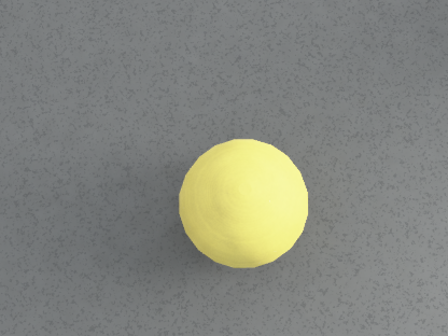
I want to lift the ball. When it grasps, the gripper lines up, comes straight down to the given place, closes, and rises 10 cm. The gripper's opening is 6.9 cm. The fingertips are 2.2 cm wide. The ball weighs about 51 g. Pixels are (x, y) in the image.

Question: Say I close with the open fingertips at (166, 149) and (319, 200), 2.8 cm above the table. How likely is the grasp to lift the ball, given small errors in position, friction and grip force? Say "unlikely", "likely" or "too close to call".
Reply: likely
